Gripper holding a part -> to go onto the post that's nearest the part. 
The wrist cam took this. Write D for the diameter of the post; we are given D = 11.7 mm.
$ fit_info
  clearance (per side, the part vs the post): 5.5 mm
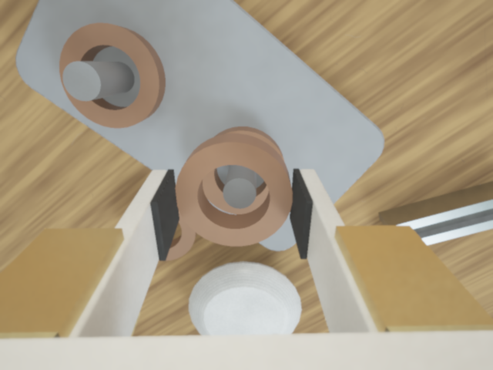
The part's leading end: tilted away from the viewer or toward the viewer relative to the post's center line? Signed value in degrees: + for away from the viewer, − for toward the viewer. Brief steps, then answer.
If it were straight, the part would be seen about 22° from end-on
It's seen about 26° from end-on
Its back end leans 26 - 22 = 4° away from the viewer, so its leading end points toward the viewer
Answer: -4
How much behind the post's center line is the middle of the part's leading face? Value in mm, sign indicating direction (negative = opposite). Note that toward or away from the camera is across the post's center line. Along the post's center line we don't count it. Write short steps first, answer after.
Leading end at (235, 185), post at (239, 193)
Gap along the axis ≈ 2.7 mm
Pushed straight on, it lands at (236, 182)
Its miss has a component of 10.3 px toward the viewer
Scale that way ≈ 2.65 px/mm
Offset = 10.3 / 2.65 = 3.9 mm
Answer: -3.9
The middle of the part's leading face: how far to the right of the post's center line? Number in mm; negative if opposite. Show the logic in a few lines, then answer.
Leading end at (235, 185), post at (239, 193)
Gap along the axis ≈ 2.7 mm
Pushed straight on, it lands at (236, 182)
Its miss has a component of 4.7 px to the left
Scale that way ≈ 2.86 px/mm
Offset = 4.7 / 2.86 = 1.6 mm
Answer: -1.6
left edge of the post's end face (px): (223, 191)
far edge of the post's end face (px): (237, 208)
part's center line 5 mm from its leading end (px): (234, 192)
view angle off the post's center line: 23°
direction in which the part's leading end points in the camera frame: [0.04, -0.44, 0.90]
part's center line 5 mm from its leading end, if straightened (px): (234, 191)
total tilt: 4°
